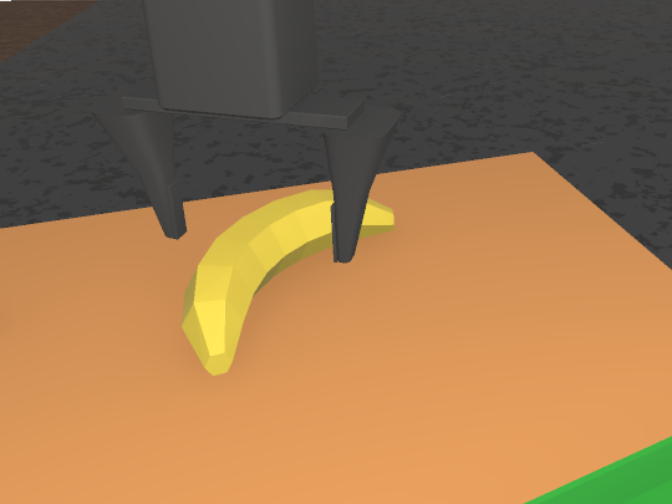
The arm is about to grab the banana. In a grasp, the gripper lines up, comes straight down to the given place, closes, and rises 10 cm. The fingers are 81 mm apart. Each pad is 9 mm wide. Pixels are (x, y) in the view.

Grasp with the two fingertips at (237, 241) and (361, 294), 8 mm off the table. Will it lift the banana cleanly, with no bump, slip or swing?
Yes
